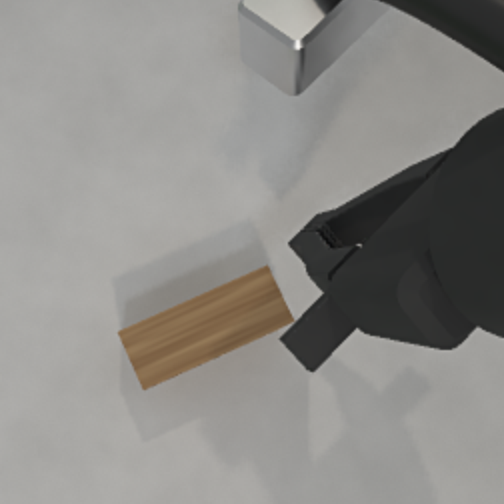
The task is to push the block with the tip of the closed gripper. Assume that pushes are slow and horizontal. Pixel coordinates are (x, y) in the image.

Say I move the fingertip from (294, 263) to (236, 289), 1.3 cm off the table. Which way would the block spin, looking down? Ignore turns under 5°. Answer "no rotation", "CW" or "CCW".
CCW
